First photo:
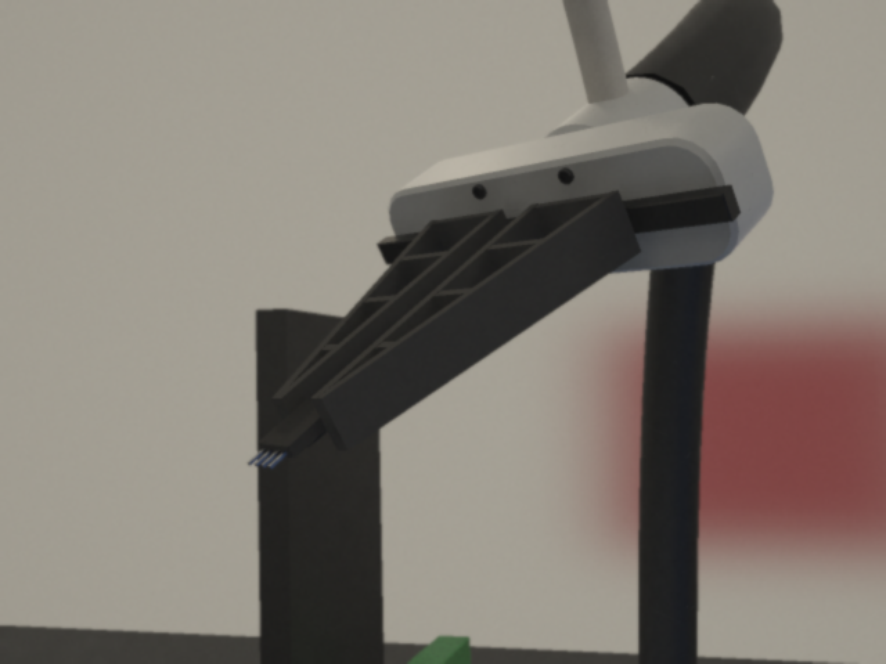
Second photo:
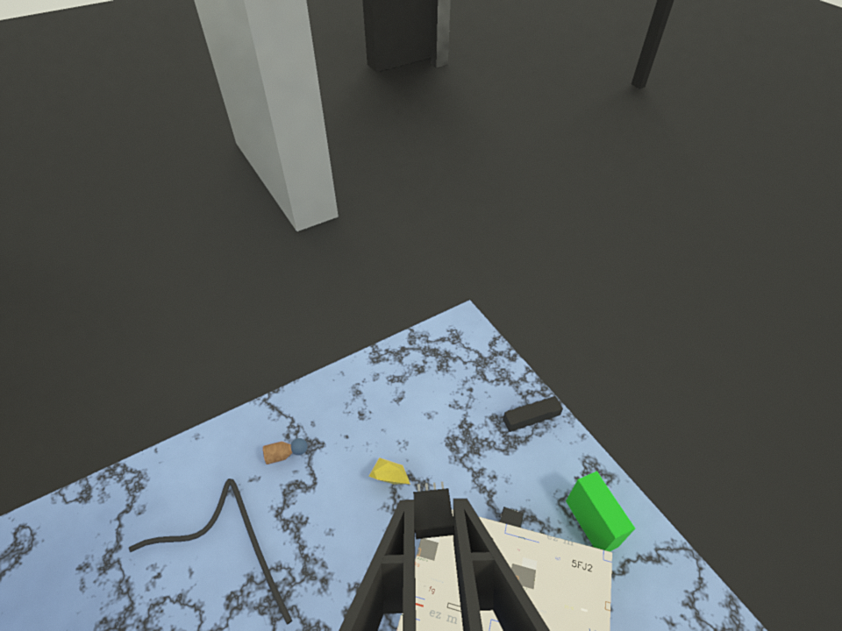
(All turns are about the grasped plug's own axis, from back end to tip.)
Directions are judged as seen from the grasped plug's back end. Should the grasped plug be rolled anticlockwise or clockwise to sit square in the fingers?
clockwise
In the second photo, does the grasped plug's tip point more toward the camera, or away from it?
away
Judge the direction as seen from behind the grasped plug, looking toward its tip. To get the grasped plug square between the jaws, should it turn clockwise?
yes
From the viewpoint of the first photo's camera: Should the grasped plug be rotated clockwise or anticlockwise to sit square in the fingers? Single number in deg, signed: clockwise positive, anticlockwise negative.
-4
